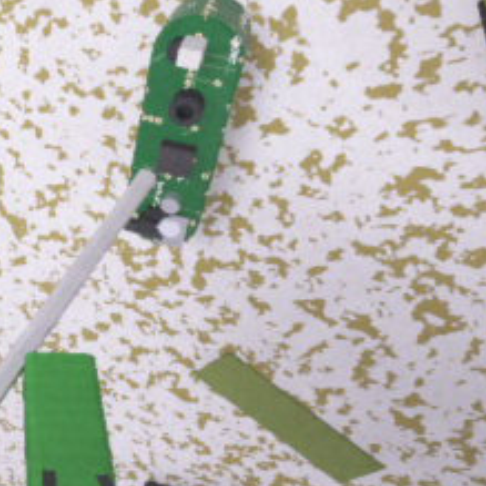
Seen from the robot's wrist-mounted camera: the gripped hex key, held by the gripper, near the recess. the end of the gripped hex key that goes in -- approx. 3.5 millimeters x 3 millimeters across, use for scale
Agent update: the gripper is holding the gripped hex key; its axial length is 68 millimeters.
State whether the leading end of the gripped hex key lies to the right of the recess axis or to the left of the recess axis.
left
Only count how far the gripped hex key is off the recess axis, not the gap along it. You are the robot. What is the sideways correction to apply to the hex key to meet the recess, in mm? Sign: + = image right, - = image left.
+1.6 mm
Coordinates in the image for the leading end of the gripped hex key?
(148, 175)
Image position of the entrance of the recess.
(184, 113)
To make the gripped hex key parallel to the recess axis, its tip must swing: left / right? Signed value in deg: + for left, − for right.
8
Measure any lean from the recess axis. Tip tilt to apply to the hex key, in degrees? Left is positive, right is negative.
+8°
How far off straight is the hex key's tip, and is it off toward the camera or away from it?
14°, toward the camera
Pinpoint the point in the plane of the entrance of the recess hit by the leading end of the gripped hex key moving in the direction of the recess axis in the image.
(184, 95)
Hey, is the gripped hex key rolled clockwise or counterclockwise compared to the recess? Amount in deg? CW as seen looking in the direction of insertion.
Unclear from this view: probably between 32° clockwise and 5° counterclockwise. A closer look or another angle would help.
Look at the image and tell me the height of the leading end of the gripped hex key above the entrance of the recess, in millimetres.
34.4 mm
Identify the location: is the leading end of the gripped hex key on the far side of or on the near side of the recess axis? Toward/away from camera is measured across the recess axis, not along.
near side
